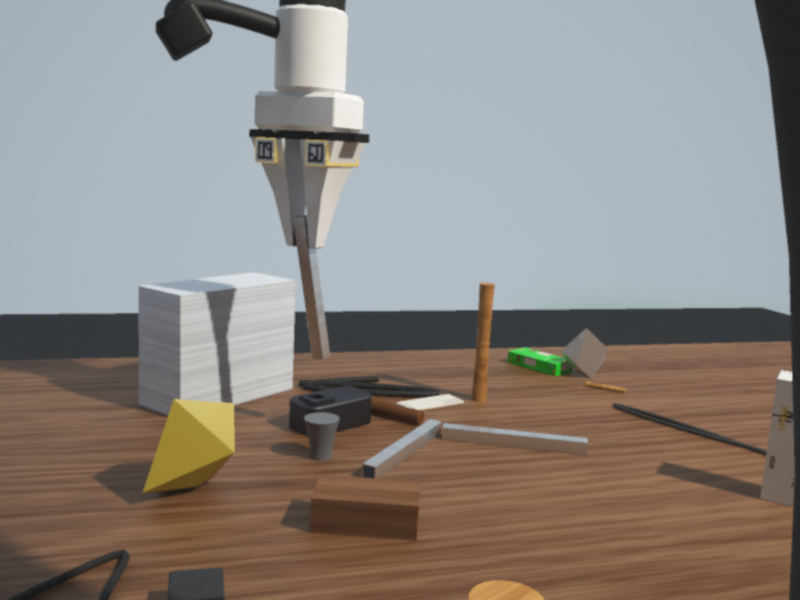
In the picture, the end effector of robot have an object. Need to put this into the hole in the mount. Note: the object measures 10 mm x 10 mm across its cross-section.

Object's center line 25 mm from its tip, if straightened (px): (322, 324)
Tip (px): (321, 357)
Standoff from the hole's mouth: 30.8 mm

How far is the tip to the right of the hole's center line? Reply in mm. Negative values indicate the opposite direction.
2.2

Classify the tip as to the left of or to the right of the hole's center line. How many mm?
2.2 mm right
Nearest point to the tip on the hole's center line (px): (318, 356)

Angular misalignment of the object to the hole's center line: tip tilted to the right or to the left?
Right

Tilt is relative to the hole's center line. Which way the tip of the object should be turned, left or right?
It should be turned to the left.
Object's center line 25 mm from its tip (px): (316, 324)

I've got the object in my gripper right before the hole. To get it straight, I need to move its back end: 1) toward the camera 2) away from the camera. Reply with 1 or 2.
2

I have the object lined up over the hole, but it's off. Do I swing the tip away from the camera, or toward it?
Toward the camera.

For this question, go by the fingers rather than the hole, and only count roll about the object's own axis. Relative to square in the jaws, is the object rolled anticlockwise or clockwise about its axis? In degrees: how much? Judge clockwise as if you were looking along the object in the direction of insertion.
Unclear from this view: probably between 25° clockwise and 10° anticlockwise. I'd look again from closer, or from another side.

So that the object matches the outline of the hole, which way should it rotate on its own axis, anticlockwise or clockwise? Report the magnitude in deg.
Hard to tell from this view: somewhere between 24° clockwise and 11° anticlockwise. I'd look again from closer, or from another side.
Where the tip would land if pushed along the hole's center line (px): (319, 397)
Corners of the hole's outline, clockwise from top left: (307, 396), (318, 393), (326, 397), (315, 399)

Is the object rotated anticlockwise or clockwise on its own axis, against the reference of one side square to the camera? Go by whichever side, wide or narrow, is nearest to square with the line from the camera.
Clockwise
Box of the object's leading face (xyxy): [311, 354, 330, 359]
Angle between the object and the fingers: 10°

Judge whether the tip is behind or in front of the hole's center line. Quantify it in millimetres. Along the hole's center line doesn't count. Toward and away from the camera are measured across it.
Hard to tell from this view: probably between 7.0 mm in front and 4.0 mm behind. I'd look again from closer, or from another side.
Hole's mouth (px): (316, 396)
